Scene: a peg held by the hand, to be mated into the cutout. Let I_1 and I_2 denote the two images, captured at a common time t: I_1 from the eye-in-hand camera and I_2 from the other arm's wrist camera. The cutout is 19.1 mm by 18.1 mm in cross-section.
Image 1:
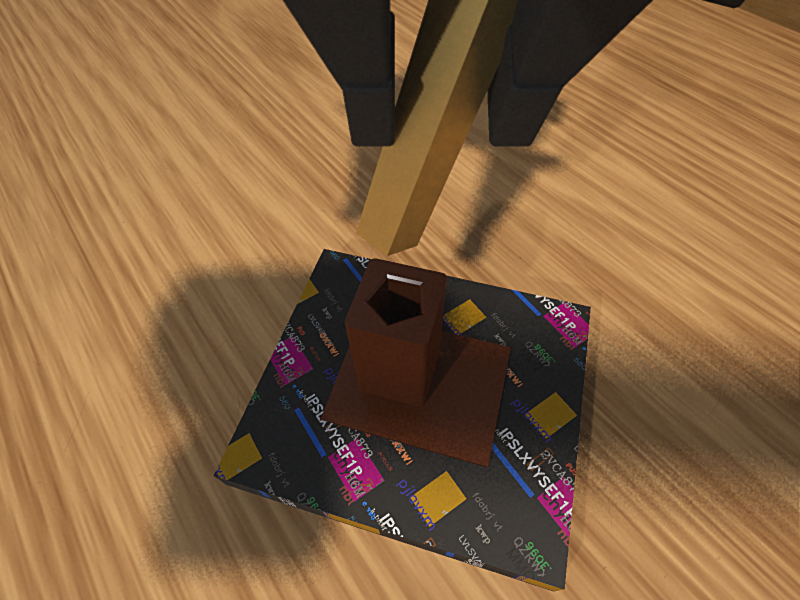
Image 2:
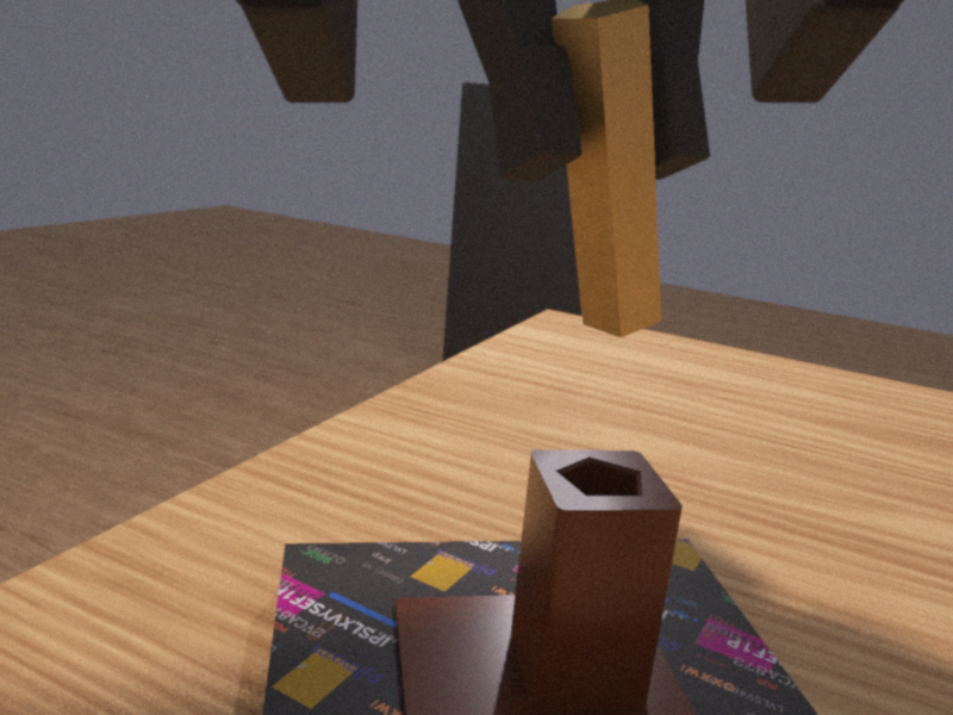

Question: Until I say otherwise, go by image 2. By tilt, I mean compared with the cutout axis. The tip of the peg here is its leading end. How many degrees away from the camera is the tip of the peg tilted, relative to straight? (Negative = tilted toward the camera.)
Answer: 16°
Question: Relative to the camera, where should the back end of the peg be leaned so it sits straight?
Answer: Away from the camera
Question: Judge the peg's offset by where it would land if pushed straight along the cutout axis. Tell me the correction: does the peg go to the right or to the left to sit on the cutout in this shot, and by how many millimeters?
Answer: To the right, 0.9 millimeters
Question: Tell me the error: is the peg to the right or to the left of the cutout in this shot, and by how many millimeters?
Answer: To the left, 0.9 millimeters
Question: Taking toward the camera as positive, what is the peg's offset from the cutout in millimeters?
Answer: -4.0 mm
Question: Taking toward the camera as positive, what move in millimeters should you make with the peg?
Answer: 4.0 mm
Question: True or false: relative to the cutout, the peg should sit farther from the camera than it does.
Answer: False
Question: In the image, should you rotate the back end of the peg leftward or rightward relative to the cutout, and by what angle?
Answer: Rightward, 10°
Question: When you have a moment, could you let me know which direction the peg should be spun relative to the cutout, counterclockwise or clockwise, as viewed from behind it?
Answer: Clockwise
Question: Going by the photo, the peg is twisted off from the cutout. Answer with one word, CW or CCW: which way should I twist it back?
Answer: CW
